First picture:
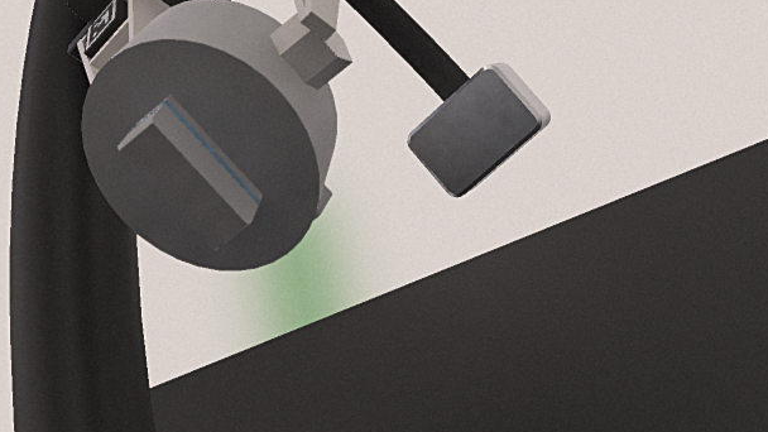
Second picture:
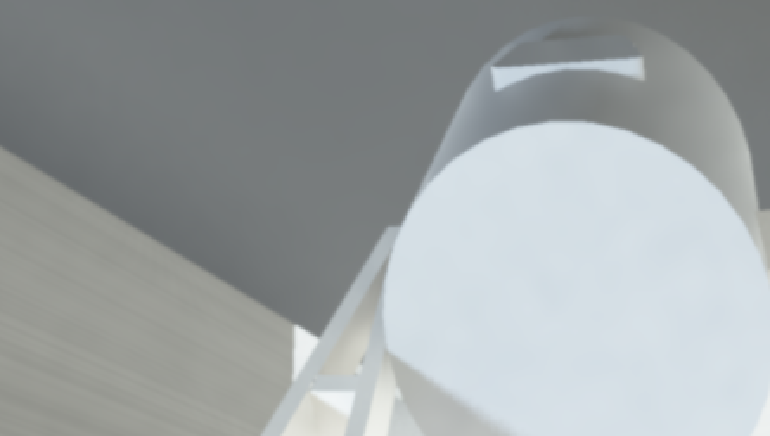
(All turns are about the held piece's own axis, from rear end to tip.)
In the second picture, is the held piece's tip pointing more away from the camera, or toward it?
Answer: Away

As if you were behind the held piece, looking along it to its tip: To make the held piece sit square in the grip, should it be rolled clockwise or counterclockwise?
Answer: Clockwise

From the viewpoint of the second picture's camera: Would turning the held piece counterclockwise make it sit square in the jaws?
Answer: No

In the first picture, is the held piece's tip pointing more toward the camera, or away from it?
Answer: Toward

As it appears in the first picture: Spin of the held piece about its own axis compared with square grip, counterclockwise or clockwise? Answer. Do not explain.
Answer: Clockwise
